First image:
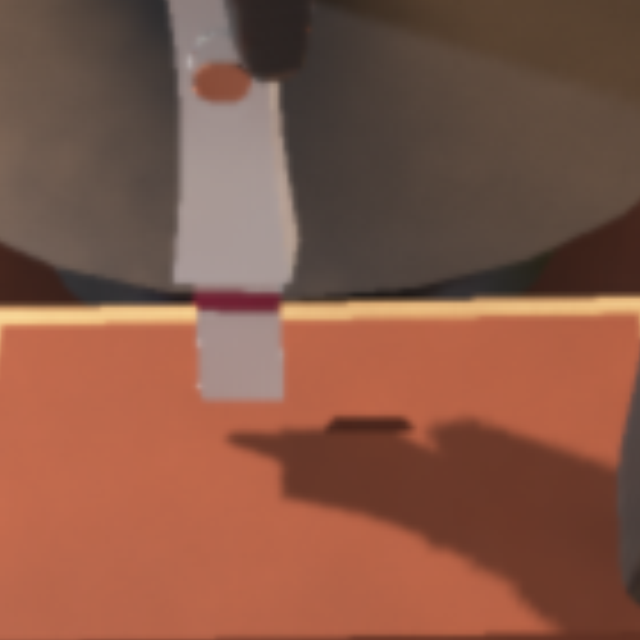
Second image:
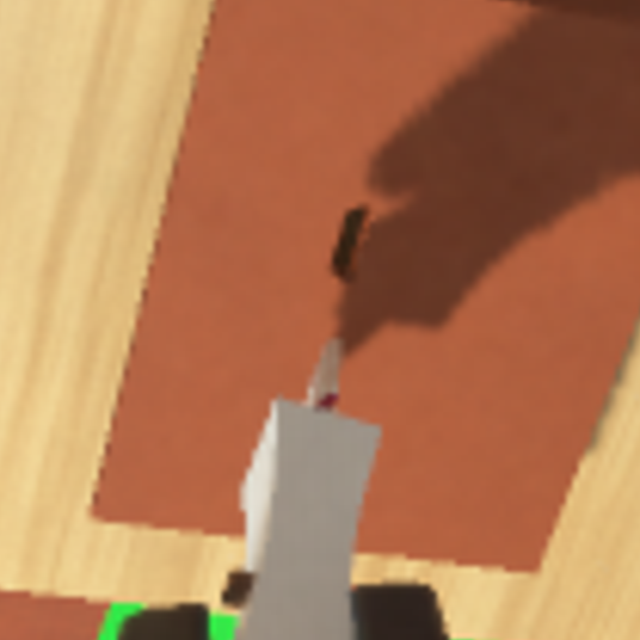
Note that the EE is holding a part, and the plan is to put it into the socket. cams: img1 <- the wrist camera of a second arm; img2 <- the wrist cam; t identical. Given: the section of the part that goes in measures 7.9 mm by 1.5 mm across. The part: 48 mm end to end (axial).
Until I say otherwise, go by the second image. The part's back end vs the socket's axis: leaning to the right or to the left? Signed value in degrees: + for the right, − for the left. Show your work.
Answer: Tip at (324, 367)
30 mm back along its center line: (297, 570)
If it were straight, that would be at (352, 580)
The difference has a component of 53.3 px to the left
At about 12.04 px/mm, that's 53.3 / 12.04 = 4.4 mm
Its back end leans asin(4.4 / 30) = 8° that way, so its tip points to the right
So: -8
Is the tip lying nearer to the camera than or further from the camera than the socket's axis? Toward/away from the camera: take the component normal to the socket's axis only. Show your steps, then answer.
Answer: The second image: tip at (324, 367), socket at (350, 242)
The first image: tip at (242, 396), socket at (369, 423)
Let g be the gap along the axis, d the offset away from the second image's camera, and s the offset to the right in the second image
s ≈ -4.1 mm
In the second image it looks 11.3 mm out along the axis: 0.55 g + 0.83 d + 0.02 s = 11.3
In the first image it looks 2.8 mm out along the axis: 0.79 g - 0.22 d - 0.57 s = 2.8
Solving: g = 3.7 mm, d = 11.2 mm
So: Further
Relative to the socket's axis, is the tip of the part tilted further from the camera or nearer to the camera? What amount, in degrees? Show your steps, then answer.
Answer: Tip at (324, 367)
30 mm back along its center line: (297, 570)
If it were straight, that would be at (352, 580)
The difference has a component of 15.2 px nearer to the camera
At about 8.92 px/mm, that's 15.2 / 8.92 = 1.7 mm
Its back end leans asin(1.7 / 30) = 3° that way, so its tip points further from the camera
So: Further, 3 deg
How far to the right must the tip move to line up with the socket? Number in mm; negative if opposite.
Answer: 4.1
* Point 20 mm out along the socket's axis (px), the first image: (366, 249)
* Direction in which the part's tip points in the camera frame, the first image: [0.02, 0.87, 0.49]
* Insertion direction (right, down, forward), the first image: [0.02, 0.78, 0.62]
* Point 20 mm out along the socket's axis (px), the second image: (370, 369)
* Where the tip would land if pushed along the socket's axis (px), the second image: (321, 345)
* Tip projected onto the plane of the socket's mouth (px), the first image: (244, 427)
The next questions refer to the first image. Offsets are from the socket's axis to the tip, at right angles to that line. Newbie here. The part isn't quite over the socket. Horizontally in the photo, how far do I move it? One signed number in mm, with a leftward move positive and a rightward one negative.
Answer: -12.0 mm
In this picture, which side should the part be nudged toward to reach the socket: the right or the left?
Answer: It should be nudged toward the right.
